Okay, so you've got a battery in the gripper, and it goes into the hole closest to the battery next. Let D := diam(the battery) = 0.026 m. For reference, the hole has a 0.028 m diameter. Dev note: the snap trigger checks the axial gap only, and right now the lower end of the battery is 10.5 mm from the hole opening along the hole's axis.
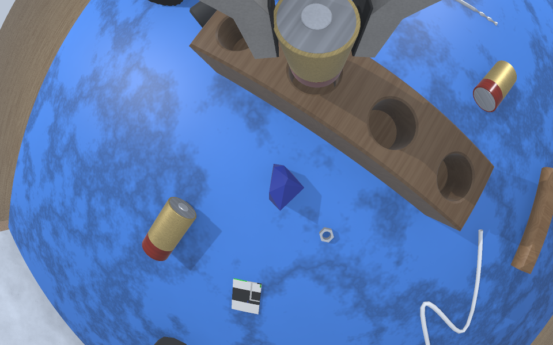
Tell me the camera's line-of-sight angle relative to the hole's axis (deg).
22°

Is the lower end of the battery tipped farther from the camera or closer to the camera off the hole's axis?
farther

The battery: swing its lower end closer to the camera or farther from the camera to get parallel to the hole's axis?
closer

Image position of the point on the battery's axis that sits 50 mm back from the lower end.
[316, 17]

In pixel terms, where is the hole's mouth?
[314, 69]

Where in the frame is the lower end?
[316, 62]

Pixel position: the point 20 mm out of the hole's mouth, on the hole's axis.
[316, 53]

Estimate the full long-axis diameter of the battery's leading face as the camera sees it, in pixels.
53 px

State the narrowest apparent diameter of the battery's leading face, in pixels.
49 px

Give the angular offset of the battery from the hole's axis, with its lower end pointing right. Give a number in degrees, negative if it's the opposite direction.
1

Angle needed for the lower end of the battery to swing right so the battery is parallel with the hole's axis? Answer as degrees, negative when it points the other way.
-1

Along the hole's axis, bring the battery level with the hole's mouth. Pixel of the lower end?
[315, 70]
